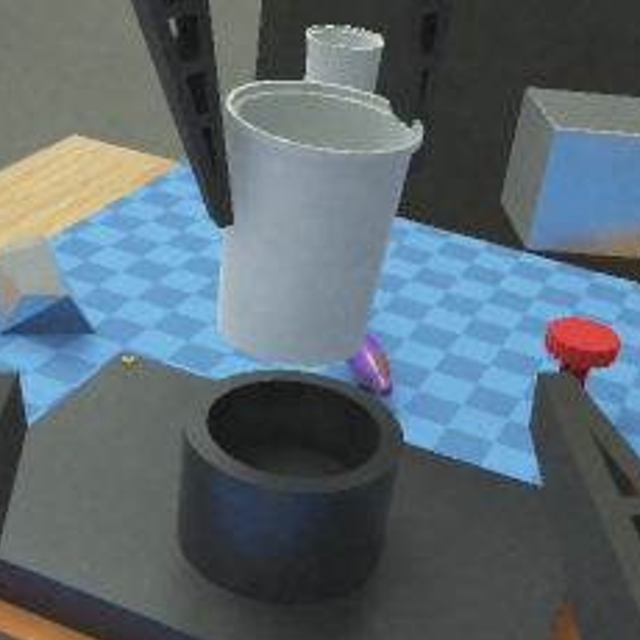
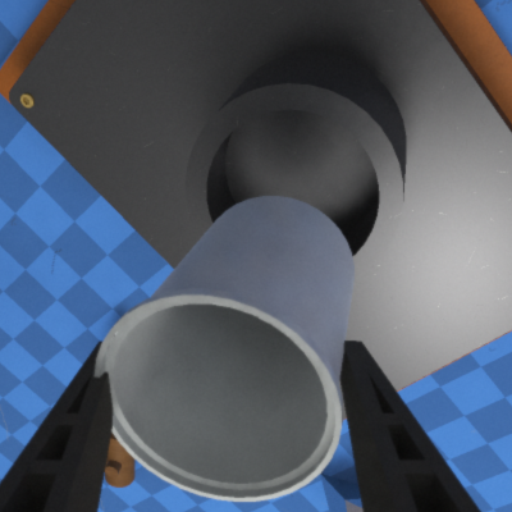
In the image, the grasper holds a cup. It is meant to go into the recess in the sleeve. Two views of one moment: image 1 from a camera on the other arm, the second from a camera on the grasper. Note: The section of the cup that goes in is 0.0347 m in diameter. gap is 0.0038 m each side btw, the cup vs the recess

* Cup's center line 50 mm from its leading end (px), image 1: (324, 118)
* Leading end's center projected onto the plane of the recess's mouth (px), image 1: (280, 410)
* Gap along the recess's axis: 23.3 mm
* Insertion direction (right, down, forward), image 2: [0.23, -0.60, 0.77]
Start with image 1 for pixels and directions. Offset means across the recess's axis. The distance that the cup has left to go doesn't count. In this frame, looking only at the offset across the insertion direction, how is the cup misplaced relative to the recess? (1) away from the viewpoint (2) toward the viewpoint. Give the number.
1
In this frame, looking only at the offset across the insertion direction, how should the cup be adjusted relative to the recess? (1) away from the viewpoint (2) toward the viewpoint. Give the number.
2
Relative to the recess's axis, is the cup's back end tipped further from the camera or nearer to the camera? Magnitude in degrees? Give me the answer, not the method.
Nearer, 1 degree
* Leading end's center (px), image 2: (275, 271)
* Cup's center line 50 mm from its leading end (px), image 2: (214, 405)
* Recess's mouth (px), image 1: (294, 426)
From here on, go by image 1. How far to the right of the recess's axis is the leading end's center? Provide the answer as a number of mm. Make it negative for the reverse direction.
-3.8
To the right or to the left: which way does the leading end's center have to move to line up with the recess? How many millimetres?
Right, 3.8 mm
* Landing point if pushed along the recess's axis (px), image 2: (292, 228)
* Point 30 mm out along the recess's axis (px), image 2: (267, 256)
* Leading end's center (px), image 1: (290, 327)
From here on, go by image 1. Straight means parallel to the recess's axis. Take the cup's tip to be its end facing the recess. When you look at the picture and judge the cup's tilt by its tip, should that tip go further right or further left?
The tip should go further right.
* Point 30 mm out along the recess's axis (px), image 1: (308, 315)
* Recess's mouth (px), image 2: (290, 200)
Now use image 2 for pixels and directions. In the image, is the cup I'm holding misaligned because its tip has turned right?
Yes
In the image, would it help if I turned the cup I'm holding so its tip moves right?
No
